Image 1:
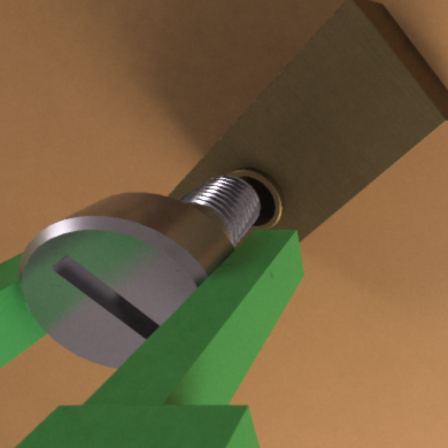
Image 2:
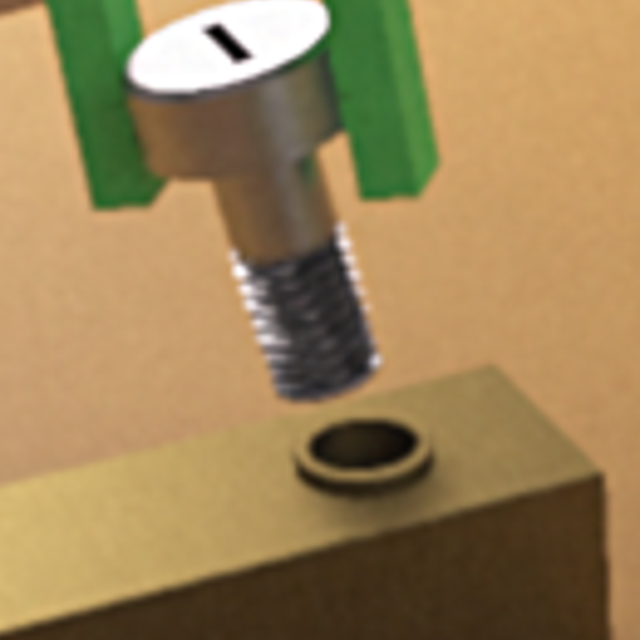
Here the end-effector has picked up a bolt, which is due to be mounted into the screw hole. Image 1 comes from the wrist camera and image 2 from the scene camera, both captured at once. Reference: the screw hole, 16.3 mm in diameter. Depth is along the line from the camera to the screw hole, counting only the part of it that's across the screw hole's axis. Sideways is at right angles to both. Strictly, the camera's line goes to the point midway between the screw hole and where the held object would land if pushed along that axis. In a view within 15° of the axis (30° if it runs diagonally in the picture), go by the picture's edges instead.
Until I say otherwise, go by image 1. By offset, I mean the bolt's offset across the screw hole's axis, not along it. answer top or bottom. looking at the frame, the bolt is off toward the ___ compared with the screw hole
top

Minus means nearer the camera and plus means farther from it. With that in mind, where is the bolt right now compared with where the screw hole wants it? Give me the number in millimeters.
-5 mm

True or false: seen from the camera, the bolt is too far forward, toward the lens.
True

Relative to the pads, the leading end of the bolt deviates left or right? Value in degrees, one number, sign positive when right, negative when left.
-5

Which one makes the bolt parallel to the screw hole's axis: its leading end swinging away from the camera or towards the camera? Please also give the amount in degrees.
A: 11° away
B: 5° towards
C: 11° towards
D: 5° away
C

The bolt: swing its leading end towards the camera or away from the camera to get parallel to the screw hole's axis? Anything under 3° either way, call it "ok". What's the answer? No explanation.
Towards

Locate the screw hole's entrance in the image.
[249, 201]

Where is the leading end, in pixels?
[231, 202]

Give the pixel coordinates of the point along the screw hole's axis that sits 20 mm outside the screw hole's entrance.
[210, 227]

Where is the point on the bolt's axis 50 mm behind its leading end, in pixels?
[125, 299]

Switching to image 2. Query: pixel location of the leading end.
[329, 378]

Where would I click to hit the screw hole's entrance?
[363, 444]

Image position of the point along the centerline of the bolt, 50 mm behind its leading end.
[231, 57]

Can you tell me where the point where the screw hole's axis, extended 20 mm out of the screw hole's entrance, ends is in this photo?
[355, 320]

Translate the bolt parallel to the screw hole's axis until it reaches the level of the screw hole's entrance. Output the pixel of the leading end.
[334, 459]

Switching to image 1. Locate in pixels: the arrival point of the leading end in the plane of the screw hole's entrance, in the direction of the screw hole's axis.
[255, 187]
